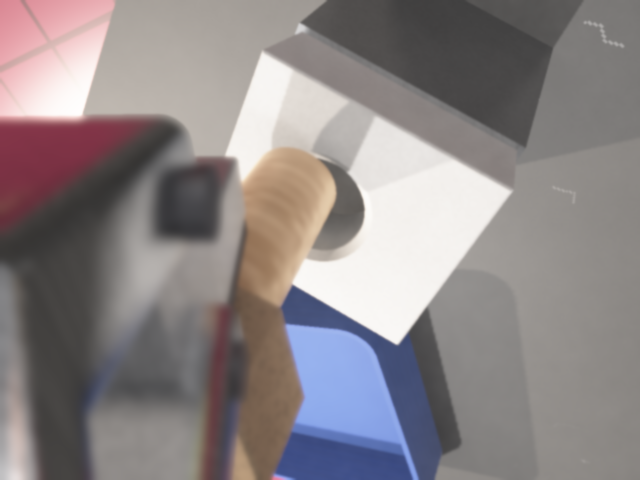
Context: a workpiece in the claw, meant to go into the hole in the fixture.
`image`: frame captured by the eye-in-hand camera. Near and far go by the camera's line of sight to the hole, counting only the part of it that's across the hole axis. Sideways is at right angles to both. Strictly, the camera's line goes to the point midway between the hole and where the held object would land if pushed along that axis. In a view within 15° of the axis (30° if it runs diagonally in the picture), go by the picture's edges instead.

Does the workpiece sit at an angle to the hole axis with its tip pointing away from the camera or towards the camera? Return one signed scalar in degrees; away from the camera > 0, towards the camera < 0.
-7
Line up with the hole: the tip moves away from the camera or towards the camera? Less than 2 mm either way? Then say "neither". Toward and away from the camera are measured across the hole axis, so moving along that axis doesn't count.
away
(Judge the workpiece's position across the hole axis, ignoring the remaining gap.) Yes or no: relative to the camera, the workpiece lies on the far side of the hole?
No
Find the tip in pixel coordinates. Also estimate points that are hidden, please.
(295, 183)
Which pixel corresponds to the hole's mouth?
(312, 209)
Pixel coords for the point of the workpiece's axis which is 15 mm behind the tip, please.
(264, 232)
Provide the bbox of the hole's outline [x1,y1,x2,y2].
[265, 160, 362, 254]
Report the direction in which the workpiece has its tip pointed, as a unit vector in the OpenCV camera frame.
[0.31, -0.61, 0.73]
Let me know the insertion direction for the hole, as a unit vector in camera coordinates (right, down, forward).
[0.32, -0.47, 0.82]
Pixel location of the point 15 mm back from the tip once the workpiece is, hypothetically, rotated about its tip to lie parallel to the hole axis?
(262, 219)
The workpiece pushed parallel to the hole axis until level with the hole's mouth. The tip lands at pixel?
(302, 176)
